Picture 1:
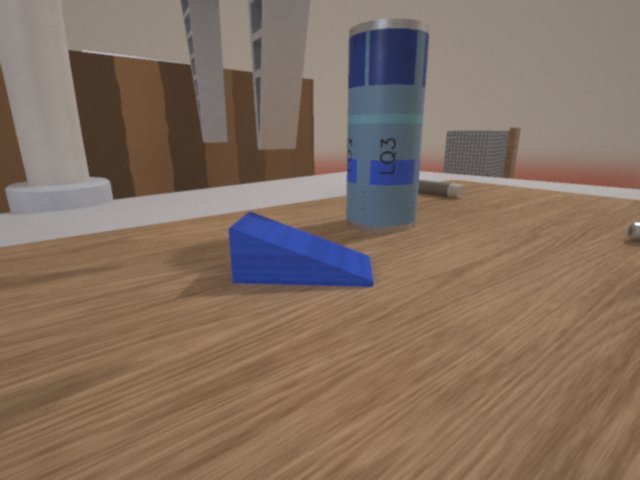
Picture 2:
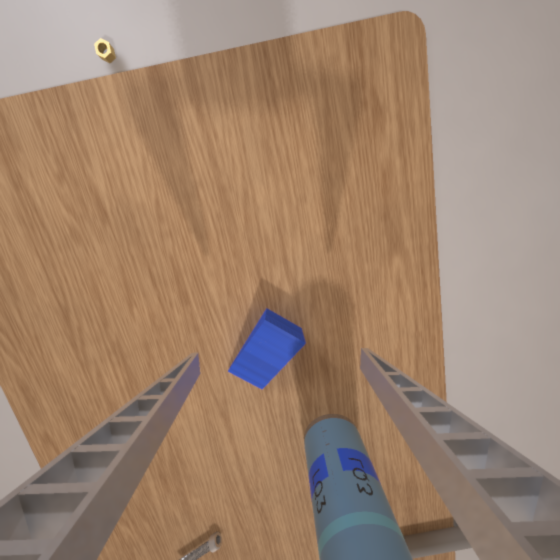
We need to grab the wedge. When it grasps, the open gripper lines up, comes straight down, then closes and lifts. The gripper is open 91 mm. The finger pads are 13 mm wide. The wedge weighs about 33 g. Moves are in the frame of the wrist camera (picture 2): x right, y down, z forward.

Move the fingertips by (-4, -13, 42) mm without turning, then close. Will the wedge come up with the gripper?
No

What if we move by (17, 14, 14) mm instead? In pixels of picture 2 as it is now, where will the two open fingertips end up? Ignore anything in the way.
(235, 377) and (379, 373)

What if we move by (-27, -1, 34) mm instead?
(179, 343) and (305, 340)

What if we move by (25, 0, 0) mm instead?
(244, 363) and (405, 358)

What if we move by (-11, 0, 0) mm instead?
(180, 363) and (341, 358)

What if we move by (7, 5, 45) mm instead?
(230, 346) and (348, 343)

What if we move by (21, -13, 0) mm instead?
(236, 339) and (397, 334)
